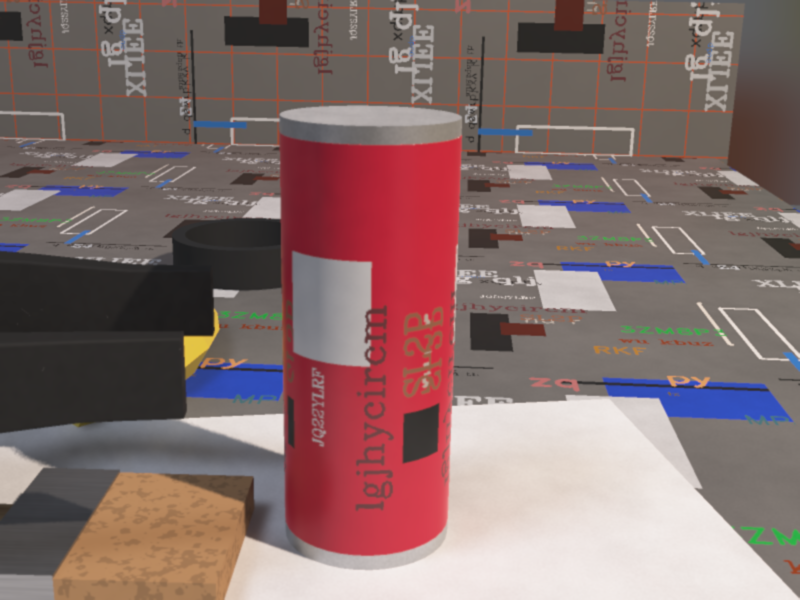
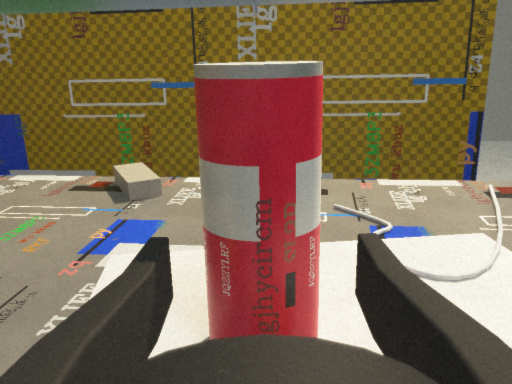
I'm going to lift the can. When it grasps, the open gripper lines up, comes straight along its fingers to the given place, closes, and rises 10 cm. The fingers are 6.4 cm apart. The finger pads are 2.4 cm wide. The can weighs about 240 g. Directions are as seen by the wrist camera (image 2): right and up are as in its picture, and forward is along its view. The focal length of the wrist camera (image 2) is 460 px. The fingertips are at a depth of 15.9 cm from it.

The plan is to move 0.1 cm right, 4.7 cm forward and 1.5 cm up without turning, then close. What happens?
It's held firmly, and lifts cleanly.

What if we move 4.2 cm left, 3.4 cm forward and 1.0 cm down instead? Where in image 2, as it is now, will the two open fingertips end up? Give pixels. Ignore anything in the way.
(86, 278) and (238, 275)

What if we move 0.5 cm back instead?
(168, 271) and (359, 267)
